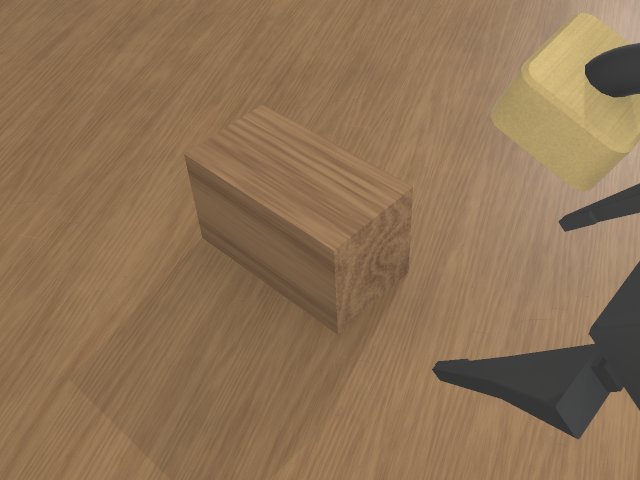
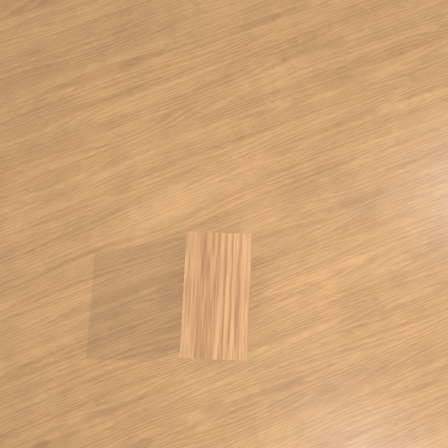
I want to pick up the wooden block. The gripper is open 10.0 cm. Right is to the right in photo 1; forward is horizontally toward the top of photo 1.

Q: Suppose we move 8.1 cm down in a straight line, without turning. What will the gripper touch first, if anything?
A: The table
